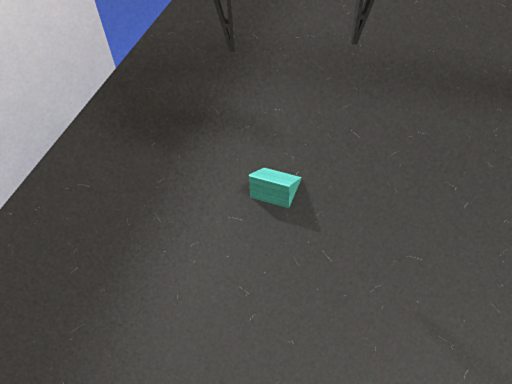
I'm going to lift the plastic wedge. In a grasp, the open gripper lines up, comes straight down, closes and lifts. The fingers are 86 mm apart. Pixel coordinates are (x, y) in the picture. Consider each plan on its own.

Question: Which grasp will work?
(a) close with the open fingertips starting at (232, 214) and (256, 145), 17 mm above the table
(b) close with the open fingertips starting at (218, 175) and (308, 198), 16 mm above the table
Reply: (b)
